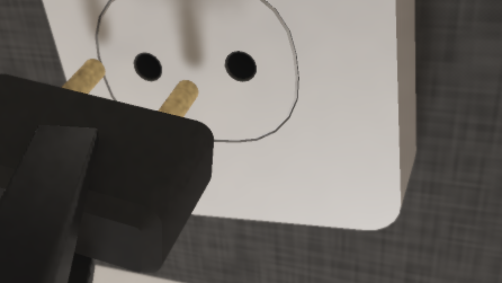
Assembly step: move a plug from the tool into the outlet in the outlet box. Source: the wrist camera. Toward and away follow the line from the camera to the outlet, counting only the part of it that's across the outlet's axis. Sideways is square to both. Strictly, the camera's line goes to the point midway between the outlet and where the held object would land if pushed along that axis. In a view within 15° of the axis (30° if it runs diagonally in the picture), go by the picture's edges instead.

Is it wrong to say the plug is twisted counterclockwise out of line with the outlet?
Yes
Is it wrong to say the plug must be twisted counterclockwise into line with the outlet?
No
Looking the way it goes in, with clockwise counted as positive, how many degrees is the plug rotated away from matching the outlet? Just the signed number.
+14.1
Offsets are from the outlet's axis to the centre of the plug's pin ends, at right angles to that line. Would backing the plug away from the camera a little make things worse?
Yes
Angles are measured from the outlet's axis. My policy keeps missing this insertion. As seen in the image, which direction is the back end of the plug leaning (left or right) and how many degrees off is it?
Right, 2.4 degrees
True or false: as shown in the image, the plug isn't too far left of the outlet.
False
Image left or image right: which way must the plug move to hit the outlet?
Image right
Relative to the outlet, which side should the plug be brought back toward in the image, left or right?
Right
